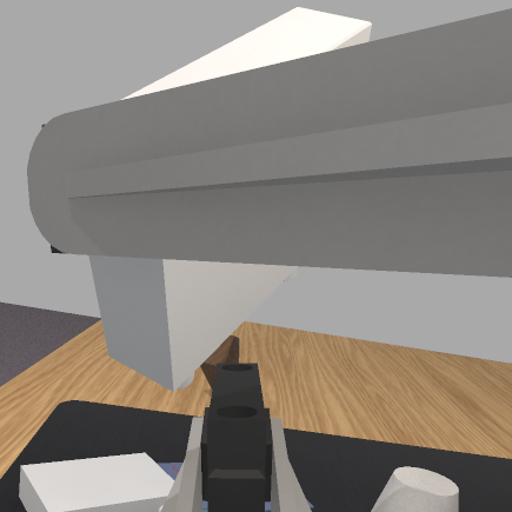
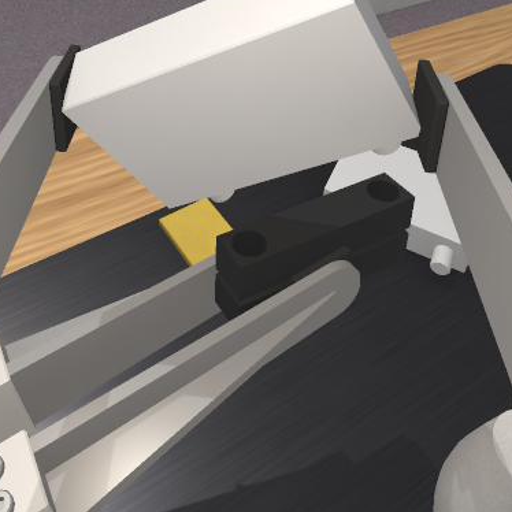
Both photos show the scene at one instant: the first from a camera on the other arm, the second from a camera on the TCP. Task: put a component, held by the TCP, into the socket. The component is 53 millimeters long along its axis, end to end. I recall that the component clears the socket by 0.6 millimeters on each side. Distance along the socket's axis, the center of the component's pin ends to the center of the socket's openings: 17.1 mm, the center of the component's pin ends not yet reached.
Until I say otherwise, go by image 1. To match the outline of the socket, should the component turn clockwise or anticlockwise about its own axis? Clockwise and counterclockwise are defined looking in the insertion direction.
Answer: Anticlockwise
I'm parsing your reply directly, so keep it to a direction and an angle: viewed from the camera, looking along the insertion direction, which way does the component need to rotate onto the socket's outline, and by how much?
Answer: counterclockwise 33°
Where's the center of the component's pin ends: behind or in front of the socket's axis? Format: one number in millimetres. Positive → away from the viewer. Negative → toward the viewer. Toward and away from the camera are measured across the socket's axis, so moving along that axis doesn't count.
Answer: -6.5
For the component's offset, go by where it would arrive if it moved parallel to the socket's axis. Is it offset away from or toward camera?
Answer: Toward
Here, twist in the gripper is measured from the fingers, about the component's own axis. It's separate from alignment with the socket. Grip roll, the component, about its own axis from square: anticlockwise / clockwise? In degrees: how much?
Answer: 5° anticlockwise
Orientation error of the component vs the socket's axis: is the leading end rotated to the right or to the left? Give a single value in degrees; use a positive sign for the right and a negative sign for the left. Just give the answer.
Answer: -1
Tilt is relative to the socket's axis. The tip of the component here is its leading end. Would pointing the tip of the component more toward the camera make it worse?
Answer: No
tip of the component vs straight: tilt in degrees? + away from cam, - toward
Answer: +34°
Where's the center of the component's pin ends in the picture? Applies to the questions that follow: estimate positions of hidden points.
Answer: [232, 320]
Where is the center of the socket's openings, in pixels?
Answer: [237, 386]
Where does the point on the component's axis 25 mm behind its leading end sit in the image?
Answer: [236, 224]
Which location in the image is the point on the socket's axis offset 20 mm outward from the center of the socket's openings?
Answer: [237, 304]
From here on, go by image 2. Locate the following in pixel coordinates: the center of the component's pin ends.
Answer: [301, 166]
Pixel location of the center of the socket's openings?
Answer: [319, 215]
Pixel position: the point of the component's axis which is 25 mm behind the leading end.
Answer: [257, 110]
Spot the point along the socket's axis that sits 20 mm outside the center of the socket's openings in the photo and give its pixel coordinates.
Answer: [326, 151]
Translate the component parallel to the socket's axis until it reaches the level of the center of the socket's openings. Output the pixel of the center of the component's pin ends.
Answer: [296, 221]
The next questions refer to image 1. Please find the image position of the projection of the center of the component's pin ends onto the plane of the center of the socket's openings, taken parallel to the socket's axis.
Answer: [232, 393]
